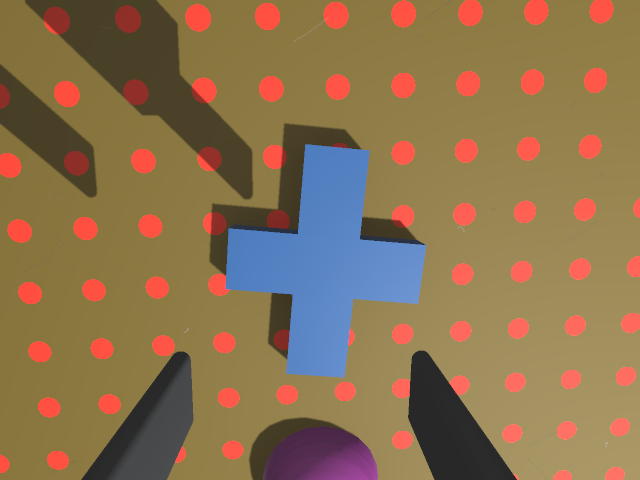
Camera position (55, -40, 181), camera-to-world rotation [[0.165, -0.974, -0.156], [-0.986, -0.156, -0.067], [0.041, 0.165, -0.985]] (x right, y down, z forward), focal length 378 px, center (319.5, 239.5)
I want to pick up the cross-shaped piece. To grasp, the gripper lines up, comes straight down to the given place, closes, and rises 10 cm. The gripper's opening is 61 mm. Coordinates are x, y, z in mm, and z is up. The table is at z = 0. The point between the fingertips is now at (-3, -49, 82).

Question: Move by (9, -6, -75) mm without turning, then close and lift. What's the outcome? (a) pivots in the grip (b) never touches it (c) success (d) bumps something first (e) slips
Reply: d
